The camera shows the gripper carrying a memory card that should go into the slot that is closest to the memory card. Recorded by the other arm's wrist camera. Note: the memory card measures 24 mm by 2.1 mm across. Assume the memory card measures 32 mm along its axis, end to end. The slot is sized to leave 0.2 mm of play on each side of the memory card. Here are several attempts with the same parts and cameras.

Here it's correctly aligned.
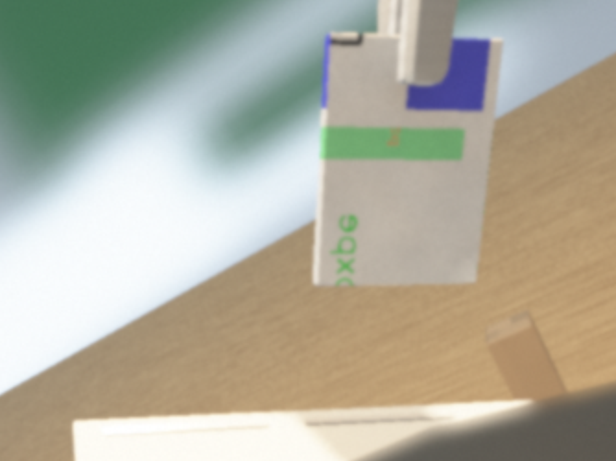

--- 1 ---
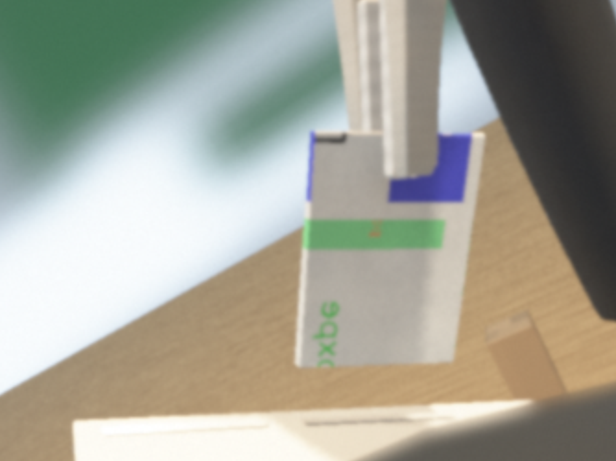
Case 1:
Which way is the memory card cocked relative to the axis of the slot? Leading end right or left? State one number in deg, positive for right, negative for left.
-1.4
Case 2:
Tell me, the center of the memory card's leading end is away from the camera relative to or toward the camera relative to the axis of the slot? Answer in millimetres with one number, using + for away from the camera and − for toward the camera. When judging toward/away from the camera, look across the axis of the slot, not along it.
-0.7
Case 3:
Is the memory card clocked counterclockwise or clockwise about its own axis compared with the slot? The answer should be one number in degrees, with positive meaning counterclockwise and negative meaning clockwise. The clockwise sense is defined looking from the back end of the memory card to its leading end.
0.5
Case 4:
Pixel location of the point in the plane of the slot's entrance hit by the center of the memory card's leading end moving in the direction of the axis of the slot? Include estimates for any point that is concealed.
(370, 418)

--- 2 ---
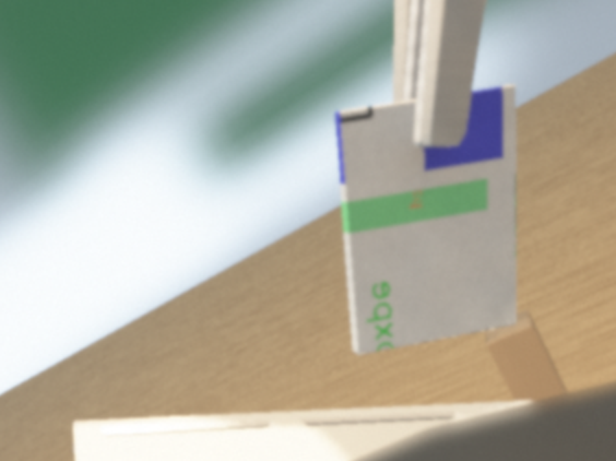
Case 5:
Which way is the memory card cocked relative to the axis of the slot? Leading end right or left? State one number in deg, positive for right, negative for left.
7.7
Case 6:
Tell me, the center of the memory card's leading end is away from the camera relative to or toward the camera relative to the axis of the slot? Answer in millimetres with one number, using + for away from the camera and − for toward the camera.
-1.6
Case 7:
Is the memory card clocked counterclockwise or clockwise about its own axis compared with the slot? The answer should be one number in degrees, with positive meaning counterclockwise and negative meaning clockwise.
0.2
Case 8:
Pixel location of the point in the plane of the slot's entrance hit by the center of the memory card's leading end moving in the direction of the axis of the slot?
(426, 424)

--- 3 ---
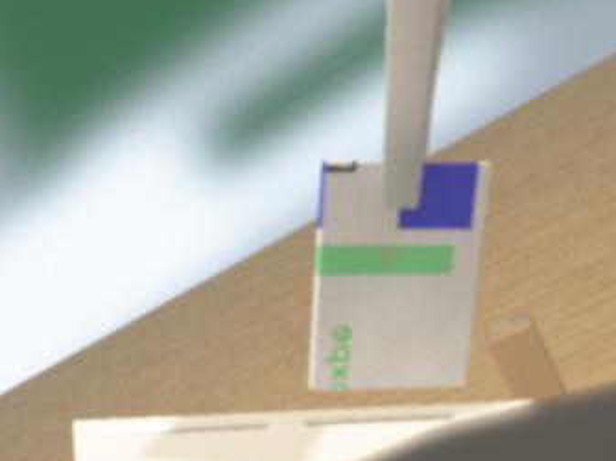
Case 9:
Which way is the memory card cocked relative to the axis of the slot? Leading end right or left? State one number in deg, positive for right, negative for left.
-0.3
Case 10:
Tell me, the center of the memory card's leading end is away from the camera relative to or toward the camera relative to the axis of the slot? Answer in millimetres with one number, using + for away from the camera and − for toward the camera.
0.0
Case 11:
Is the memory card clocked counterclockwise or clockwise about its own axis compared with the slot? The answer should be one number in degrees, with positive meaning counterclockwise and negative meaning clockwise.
0.0
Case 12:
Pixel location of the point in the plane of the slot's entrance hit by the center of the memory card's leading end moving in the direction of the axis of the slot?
(384, 418)
